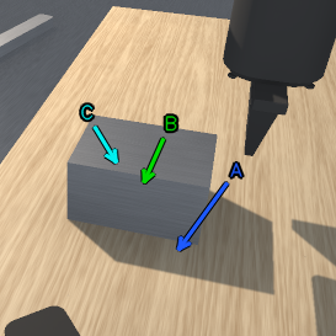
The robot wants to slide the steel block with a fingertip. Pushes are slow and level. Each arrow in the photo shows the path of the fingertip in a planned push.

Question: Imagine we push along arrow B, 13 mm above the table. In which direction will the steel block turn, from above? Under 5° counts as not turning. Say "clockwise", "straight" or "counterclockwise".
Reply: straight
